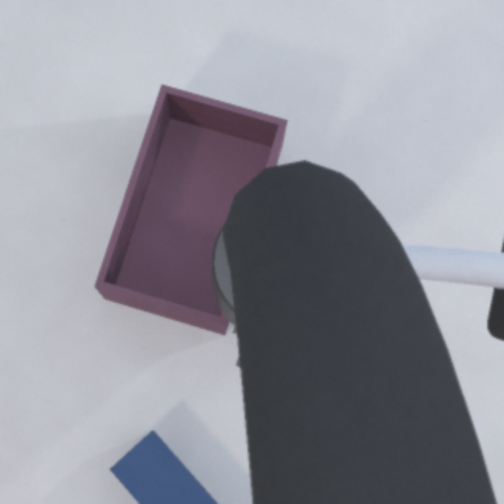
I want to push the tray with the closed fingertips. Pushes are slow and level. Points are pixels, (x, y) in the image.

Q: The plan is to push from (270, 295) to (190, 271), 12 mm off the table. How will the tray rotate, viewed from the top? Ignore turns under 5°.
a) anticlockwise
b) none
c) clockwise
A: c
